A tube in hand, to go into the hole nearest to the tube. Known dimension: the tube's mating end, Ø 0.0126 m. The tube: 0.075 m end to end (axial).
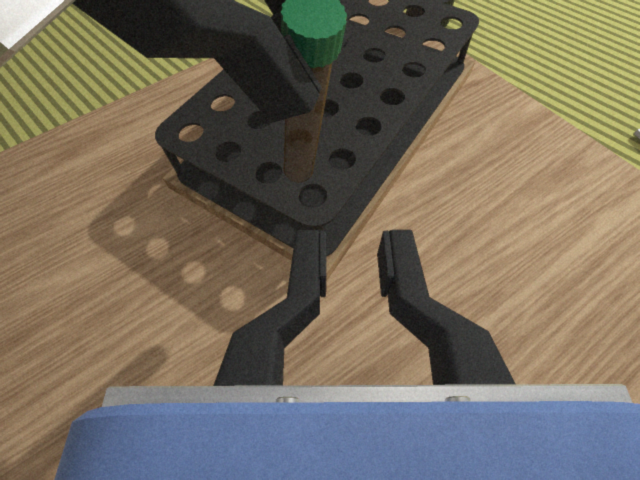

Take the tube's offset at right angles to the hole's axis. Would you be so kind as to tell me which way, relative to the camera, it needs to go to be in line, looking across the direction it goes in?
Away from the camera
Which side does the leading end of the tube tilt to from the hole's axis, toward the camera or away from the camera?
Away
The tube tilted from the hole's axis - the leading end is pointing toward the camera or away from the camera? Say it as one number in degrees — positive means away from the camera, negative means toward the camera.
11
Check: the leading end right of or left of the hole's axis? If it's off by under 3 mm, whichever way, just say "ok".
Left
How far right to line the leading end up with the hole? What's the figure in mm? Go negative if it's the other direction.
5
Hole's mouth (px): (312, 195)
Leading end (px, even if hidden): (298, 170)
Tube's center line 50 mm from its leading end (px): (306, 88)
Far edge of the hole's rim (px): (311, 183)
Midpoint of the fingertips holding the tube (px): (310, 77)
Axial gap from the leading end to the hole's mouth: 26 mm
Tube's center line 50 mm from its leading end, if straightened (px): (283, 66)
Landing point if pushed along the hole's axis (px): (303, 205)
